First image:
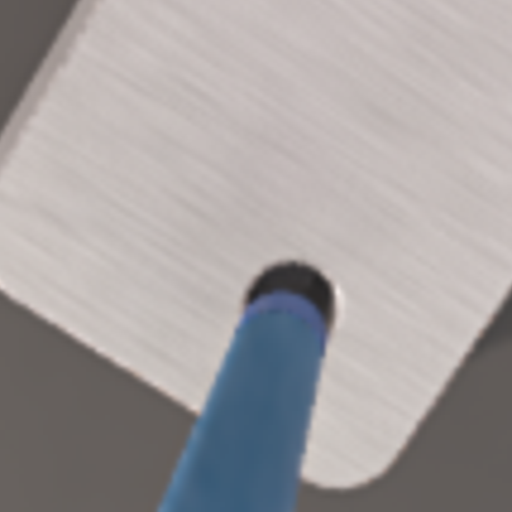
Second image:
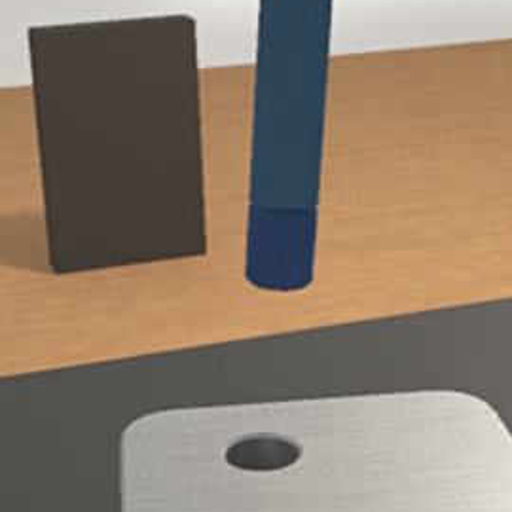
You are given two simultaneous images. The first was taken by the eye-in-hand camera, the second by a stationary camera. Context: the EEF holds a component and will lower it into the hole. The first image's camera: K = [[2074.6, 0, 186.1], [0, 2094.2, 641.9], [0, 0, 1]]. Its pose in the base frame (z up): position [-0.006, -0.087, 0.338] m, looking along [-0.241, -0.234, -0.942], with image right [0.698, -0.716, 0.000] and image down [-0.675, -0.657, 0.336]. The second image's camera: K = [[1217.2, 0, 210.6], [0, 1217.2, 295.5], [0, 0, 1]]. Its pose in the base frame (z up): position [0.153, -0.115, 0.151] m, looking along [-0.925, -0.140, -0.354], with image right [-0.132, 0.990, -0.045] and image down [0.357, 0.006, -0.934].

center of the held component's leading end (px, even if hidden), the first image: (281, 336)
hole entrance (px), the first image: (292, 309)
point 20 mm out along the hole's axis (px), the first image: (299, 338)
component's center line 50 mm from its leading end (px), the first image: (253, 431)
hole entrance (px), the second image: (261, 451)
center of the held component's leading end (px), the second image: (278, 283)
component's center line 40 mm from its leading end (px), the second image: (293, 35)
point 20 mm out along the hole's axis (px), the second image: (258, 345)
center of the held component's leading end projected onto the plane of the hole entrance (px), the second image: (283, 451)
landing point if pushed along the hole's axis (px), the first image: (272, 292)

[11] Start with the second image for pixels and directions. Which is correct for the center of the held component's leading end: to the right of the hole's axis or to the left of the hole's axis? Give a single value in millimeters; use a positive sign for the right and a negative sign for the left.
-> 3.7

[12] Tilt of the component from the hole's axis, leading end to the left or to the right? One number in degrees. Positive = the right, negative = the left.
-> -5

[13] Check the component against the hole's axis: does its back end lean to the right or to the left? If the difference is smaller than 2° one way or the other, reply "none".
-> right

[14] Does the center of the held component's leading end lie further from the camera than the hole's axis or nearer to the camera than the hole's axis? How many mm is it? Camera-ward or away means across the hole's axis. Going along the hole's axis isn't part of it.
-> nearer, 0.1 mm

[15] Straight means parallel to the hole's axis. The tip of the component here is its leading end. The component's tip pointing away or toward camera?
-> toward

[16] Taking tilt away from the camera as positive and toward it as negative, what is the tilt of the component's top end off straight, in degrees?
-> +3°
